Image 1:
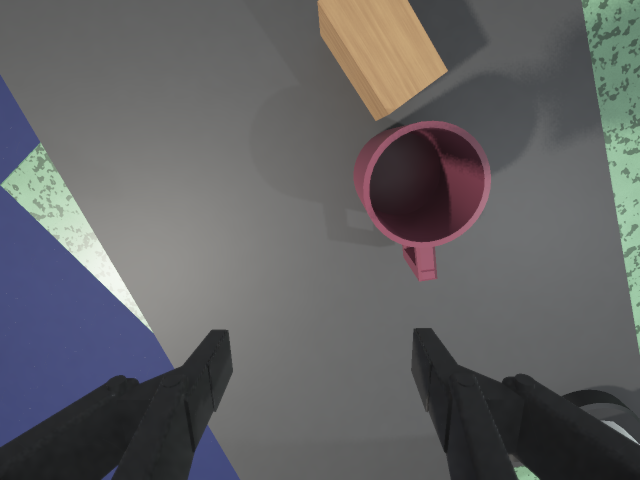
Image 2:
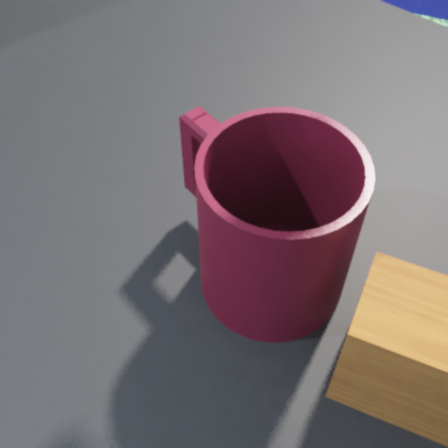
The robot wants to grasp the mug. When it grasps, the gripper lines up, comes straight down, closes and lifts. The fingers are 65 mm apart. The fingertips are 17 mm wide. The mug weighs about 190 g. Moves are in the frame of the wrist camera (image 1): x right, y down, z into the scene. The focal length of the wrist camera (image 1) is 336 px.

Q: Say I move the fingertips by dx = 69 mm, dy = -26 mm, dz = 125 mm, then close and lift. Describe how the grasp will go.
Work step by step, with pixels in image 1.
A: Open fingertips: (370, 258) and (459, 257)
Their height above the table: 43 mm
Way in: clear.
The fingers overlap it by 29 mm from their tips.
Width at the pads: 12 mm
Once gripped, the pads press on it head-on.
Weight: about 190 g
Center of mass: (408, 187), 52 mm horizontally from the middle of where it's gripped
The pads can hold that.
Answer: It's held firmly, and lifts cleanly.

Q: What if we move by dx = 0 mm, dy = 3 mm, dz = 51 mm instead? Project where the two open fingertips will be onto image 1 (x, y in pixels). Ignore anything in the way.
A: (257, 324) and (384, 323)

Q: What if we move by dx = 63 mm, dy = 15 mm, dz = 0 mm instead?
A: (405, 393) and (590, 393)
